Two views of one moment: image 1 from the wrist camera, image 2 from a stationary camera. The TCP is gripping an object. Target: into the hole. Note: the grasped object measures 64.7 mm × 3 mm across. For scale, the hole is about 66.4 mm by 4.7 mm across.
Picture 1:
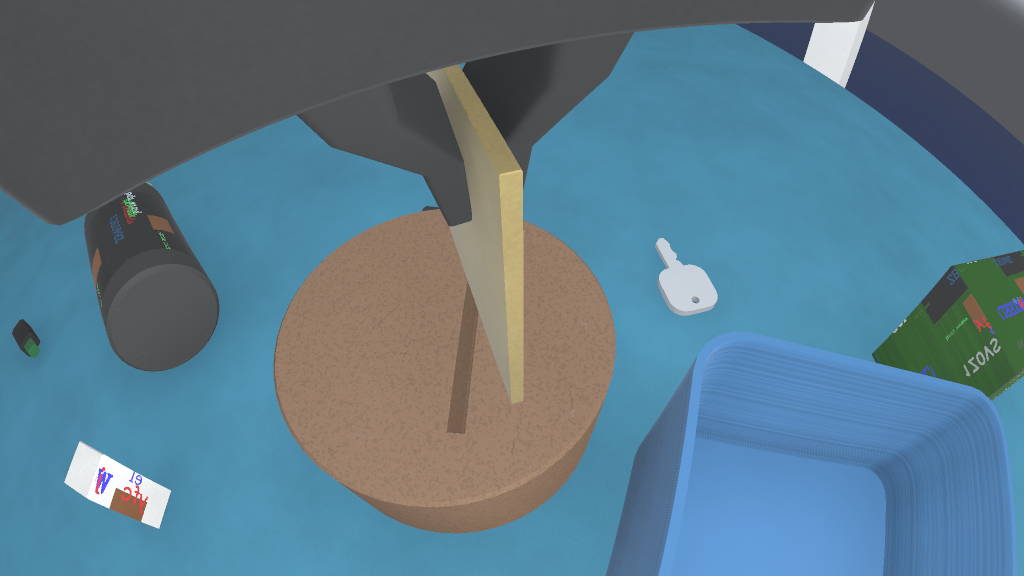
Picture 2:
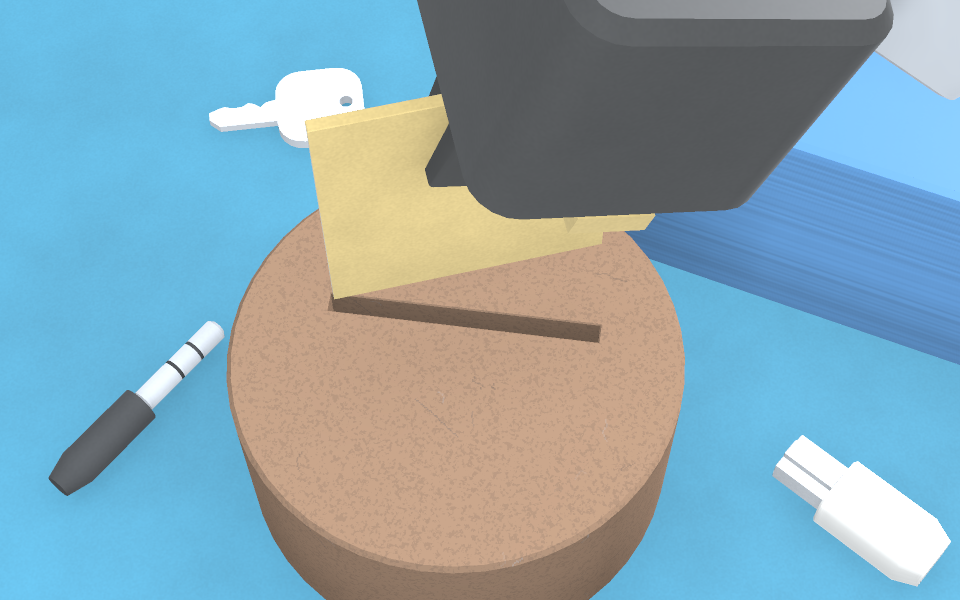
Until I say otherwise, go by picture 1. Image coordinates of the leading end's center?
(480, 299)
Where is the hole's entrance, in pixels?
(467, 329)
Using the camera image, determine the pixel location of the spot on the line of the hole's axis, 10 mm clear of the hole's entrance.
(464, 309)
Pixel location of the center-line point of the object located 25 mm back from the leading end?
(471, 235)
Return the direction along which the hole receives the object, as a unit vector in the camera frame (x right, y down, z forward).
[0.02, 0.62, 0.79]
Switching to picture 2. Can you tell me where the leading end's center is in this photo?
(467, 266)
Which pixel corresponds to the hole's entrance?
(463, 317)
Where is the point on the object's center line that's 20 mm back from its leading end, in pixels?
(466, 220)
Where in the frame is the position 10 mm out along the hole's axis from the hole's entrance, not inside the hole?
(462, 297)
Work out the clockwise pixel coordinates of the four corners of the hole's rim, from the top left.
(330, 293), (600, 325), (598, 342), (327, 310)
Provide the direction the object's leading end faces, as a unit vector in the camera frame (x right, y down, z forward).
[0.00, 0.50, 0.87]
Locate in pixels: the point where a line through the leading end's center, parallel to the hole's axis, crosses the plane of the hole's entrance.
(468, 300)
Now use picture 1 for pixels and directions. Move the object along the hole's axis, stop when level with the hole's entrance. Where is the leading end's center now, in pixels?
(484, 331)
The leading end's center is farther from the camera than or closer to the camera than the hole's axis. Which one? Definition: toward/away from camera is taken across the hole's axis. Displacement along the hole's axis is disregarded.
Closer
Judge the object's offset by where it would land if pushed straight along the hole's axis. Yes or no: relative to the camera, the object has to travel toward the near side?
No
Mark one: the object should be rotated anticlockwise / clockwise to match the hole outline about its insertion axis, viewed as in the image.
clockwise
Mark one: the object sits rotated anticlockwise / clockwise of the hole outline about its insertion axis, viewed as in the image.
anticlockwise
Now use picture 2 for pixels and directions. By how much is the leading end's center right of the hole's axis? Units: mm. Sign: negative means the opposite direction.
1.4
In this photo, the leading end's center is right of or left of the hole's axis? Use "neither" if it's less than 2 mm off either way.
neither
